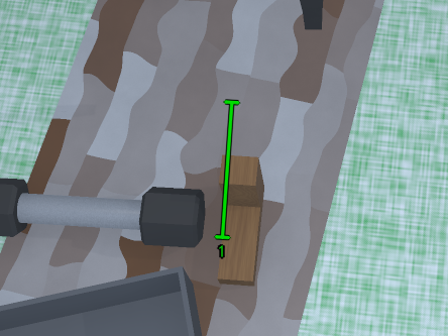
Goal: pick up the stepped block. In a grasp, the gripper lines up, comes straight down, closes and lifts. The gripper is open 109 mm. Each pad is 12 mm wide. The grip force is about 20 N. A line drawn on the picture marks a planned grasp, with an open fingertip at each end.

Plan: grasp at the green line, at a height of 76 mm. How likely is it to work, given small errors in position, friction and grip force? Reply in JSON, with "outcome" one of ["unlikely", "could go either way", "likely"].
{"outcome": "unlikely"}
